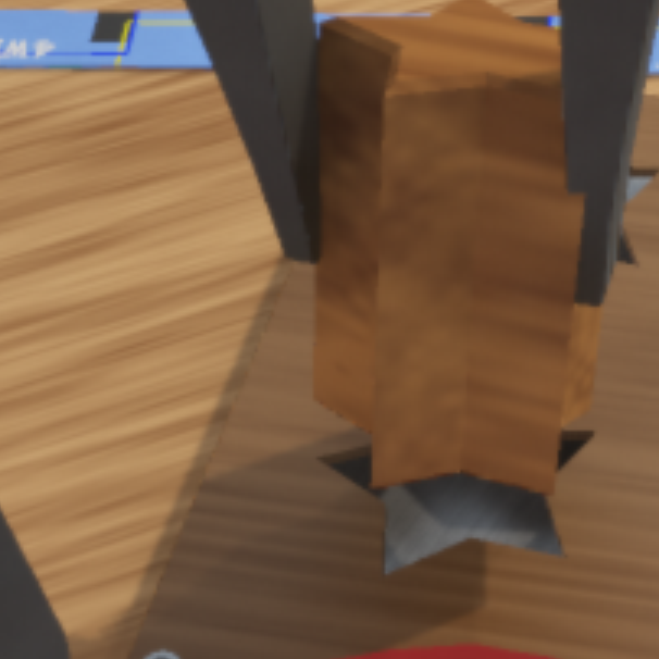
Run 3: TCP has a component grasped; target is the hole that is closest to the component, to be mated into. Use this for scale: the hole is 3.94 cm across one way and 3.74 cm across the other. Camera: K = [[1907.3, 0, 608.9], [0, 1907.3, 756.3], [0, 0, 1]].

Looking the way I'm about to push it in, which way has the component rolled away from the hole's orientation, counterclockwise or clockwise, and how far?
Clockwise, 2°.
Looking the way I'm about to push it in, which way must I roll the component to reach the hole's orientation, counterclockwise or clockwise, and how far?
Counterclockwise, 2°.
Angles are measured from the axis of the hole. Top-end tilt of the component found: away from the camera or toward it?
The top end is tilted 14° away from the camera.
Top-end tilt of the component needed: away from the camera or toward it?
The top end needs tilting 14° toward the camera.
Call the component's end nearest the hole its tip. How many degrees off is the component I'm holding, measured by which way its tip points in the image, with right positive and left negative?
-7°
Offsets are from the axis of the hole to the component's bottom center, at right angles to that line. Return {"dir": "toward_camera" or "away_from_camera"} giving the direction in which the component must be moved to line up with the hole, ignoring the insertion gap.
{"dir": "away_from_camera"}
